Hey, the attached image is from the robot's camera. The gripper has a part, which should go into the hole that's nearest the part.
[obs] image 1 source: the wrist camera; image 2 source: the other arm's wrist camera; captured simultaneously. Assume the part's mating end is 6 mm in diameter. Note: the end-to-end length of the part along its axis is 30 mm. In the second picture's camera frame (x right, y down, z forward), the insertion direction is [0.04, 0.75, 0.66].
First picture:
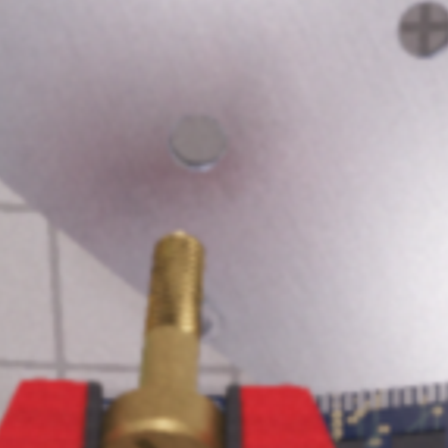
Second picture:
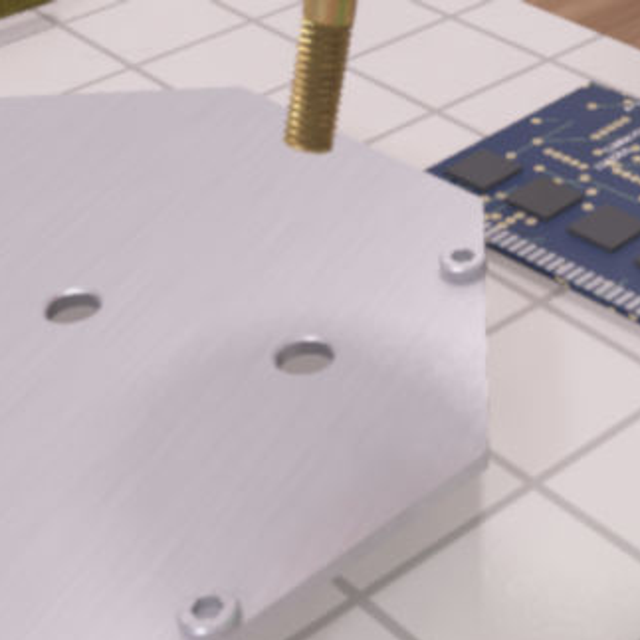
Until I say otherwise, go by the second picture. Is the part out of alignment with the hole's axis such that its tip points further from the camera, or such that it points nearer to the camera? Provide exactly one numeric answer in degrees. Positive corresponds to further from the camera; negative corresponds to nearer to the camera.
-9
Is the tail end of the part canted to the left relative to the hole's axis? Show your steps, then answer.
Tip at x=307, y=145
10 mm back along its center line: x=321, y=59
If it were straight, that would be at x=296, y=63
The difference has a component of 26.0 px to the right
At about 9.11 px/mm, that's 26.0 / 9.11 = 2.9 mm
Its tail end leans asin(2.9 / 10) = 17° that way, so its tip points to the left
=> No
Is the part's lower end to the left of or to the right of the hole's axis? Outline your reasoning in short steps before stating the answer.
Tip at x=307, y=145, hole at x=304, y=354
Gap along the axis ≈ 28.4 mm
Pushed straight in, it lands at x=336, y=345
Its miss has a component of 32.9 px to the right
Scale that way ≈ 7.94 px/mm
Offset = 32.9 / 7.94 = 4.1 mm
=> Right
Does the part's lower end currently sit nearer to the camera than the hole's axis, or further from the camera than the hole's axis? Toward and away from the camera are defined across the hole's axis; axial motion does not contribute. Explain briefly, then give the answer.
The second picture: tip at x=307, y=145, hole at x=304, y=354
The first picture: tip at x=179, y=250, hole at x=197, y=142
Let g be the gap along the axis, d the offset away from the second picture's camera, and s the offset to the right in the second picture
s ≈ 4.1 mm
In the second picture it looks 23.5 mm out along the axis: 0.81 g + 0.59 d - 0.01 s = 23.5
In the first picture it looks -1.0 mm across the axis (right is positive): 0.89 d - 0.46 s = -1.0
Solving: g = 28.3 mm, d = 1.0 mm
=> Further
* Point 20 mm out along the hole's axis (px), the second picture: x=282, y=218
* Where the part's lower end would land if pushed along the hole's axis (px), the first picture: x=187, y=170
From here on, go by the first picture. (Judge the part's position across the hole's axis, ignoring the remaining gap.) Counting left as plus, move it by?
-1.0 mm
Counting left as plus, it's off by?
1.0 mm
